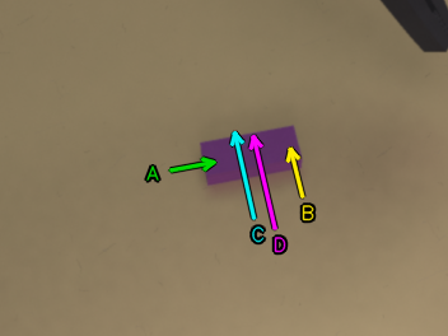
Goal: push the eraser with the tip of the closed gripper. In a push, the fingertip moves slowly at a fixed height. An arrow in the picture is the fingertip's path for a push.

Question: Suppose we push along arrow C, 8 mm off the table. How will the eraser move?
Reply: It slides, and turns clockwise by about 55° (seen from above).

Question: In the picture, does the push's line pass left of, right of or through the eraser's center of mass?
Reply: Left of it

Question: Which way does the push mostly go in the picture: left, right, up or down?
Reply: up

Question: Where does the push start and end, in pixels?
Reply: From (254, 218) to (234, 133)
